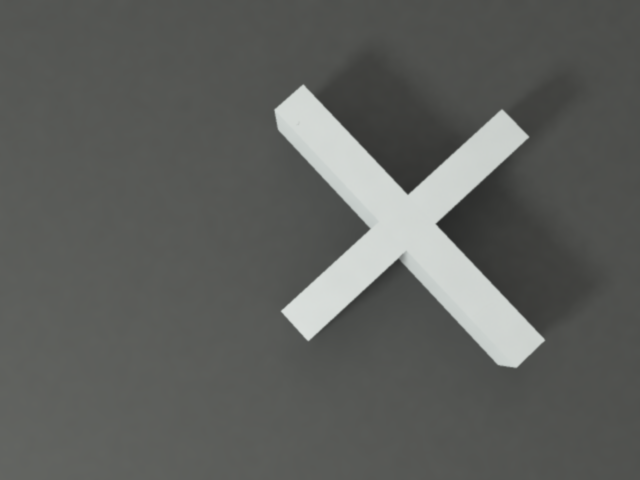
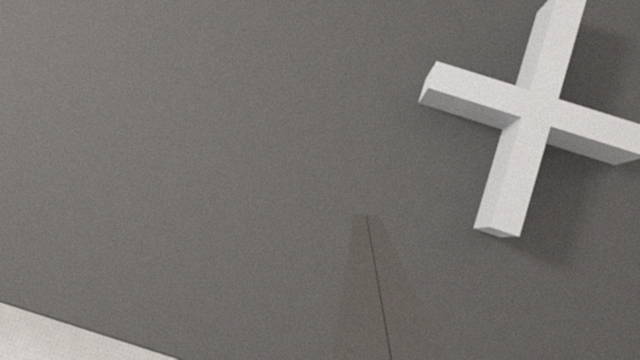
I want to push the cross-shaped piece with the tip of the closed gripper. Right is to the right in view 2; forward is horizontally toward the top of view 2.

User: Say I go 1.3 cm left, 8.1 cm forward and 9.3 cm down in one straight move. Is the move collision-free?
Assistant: Yes.
